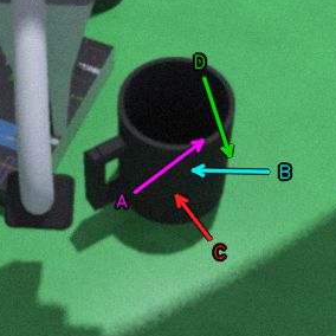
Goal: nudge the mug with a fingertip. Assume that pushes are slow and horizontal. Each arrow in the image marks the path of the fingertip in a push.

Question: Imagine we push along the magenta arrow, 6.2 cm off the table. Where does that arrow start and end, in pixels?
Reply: From (135, 192) to (202, 140)

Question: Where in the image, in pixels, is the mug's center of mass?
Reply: (165, 151)

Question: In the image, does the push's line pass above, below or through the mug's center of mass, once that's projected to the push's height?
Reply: Below it

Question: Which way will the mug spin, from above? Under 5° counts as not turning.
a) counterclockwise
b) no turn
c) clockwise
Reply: a
